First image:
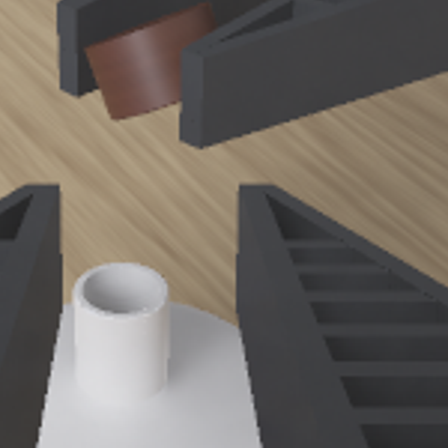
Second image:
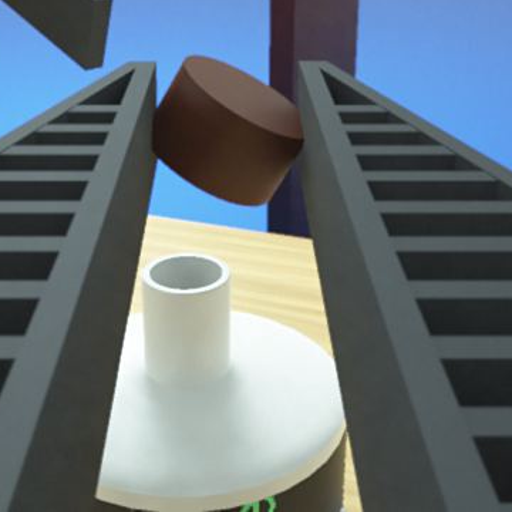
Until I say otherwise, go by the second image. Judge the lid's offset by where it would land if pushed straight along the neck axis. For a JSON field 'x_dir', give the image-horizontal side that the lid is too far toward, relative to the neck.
right
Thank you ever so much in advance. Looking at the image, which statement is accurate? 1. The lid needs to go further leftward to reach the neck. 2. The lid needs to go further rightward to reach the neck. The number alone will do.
1
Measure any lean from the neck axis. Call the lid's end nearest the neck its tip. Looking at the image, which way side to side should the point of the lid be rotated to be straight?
Right
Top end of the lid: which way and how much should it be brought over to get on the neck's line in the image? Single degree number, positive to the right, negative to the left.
-29°
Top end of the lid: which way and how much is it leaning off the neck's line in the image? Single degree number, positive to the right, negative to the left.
29°
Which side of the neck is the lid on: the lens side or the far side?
the lens side
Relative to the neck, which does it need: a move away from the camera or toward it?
away
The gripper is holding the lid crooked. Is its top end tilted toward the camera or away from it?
toward
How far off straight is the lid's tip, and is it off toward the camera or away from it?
4°, away from the camera
